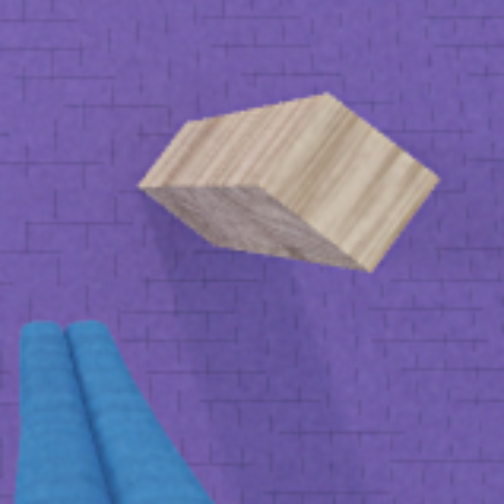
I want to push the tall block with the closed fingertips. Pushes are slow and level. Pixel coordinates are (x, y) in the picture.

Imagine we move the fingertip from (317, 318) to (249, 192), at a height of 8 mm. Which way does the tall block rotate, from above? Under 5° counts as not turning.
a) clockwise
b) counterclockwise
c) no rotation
b
